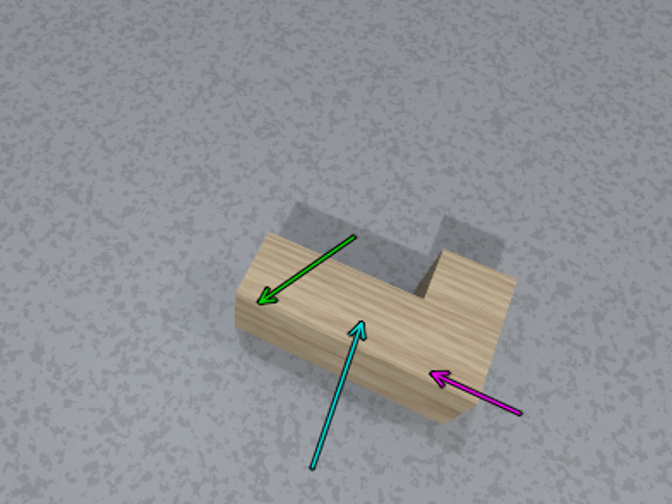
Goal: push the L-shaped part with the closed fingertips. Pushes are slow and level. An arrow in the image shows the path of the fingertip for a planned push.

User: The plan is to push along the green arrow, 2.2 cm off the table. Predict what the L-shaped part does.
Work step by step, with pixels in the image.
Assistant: The push goes from [354, 236] to [260, 302].
In the image, it goes mostly left.
The center of mass is at [377, 324]. Projected to the push's height, it's at [380, 319].
The push's line passes above the center of mass.
Pushing left, above the center of mass, turns it counterclockwise.
Answer: It slides, and turns counterclockwise by about 25° (seen from above).
